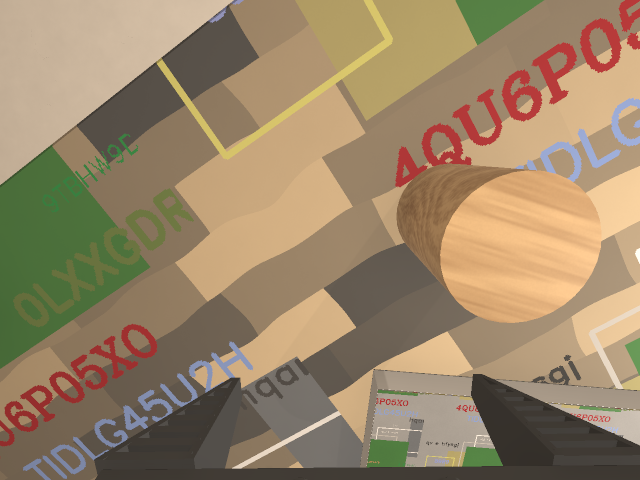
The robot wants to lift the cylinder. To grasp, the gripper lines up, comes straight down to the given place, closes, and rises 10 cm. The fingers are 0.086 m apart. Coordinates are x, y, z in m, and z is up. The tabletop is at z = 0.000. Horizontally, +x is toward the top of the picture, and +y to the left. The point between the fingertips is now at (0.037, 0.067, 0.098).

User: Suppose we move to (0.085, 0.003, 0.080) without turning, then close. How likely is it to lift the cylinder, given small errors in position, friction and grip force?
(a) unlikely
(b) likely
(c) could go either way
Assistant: c

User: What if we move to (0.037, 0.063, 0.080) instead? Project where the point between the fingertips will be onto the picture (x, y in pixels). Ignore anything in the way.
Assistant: (362, 358)

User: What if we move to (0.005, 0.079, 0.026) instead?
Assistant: (323, 353)

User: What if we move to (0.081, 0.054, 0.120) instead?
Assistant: (413, 304)

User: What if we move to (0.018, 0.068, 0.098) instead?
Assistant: (351, 429)

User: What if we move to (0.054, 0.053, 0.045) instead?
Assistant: (375, 290)

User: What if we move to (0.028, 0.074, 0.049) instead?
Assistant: (333, 340)

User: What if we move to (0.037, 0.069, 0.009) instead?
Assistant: (340, 292)
